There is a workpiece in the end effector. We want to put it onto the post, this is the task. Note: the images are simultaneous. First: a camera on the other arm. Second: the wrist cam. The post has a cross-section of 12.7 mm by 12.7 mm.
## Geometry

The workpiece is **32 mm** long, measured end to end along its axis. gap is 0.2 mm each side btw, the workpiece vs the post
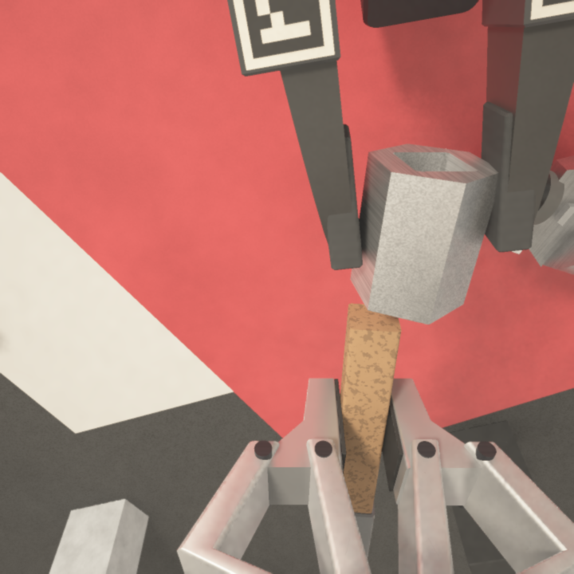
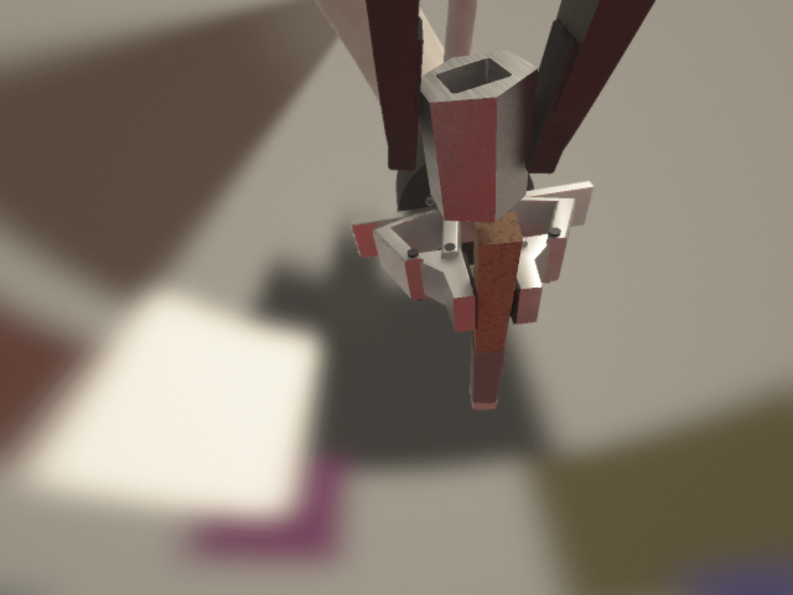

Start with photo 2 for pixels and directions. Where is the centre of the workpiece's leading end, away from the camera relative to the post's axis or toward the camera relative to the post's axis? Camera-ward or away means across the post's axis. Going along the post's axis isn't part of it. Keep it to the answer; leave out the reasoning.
Away
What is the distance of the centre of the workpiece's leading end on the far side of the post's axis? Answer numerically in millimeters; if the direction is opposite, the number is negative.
3.0
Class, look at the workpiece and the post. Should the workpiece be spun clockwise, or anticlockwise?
clockwise
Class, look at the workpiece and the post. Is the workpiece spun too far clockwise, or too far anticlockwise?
anticlockwise
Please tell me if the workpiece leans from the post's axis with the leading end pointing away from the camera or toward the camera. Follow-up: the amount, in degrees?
2° toward
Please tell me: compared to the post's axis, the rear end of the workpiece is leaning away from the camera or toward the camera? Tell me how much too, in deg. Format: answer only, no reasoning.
2° away
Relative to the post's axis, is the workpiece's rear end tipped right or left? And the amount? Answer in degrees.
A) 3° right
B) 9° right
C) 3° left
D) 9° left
C
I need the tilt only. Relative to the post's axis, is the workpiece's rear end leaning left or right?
Left
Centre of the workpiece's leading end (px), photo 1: [404, 292]
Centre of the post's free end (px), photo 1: [373, 317]
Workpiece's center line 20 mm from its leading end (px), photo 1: [421, 214]
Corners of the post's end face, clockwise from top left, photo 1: [348, 303], [395, 305], [401, 332], [350, 329]
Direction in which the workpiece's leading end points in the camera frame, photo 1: [-0.05, 0.85, 0.53]
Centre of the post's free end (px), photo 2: [497, 228]
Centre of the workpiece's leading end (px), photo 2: [476, 195]
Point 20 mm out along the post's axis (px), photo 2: [502, 171]
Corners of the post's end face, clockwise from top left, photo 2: [473, 216], [515, 211], [523, 241], [478, 245]
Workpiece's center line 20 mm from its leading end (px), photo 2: [473, 127]
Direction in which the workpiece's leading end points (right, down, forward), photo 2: [0.21, 0.62, 0.76]
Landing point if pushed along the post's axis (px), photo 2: [475, 221]
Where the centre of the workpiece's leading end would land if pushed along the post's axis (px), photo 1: [399, 327]
